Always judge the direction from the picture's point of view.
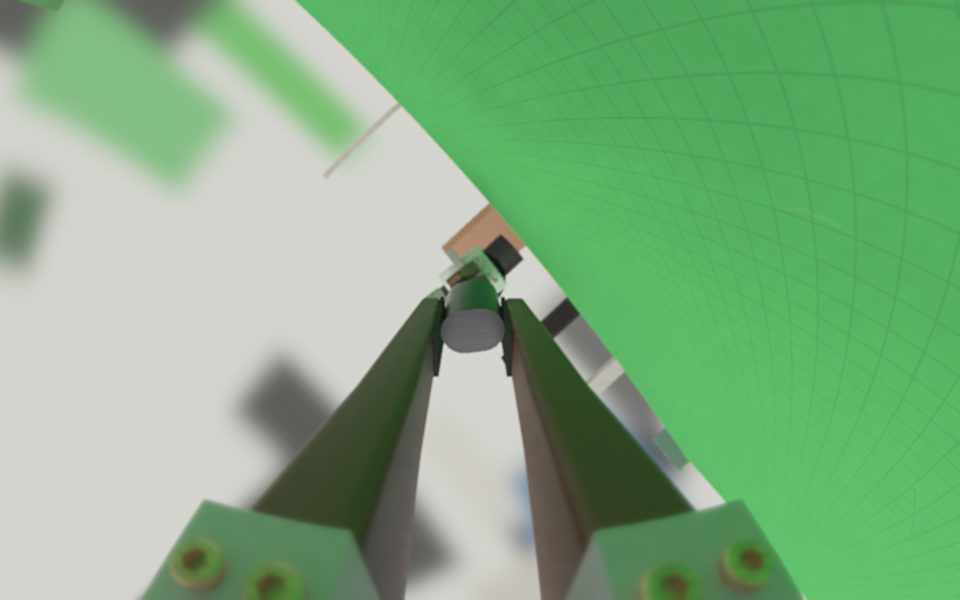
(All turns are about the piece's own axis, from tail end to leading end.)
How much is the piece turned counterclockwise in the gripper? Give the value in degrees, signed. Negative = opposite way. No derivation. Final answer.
8
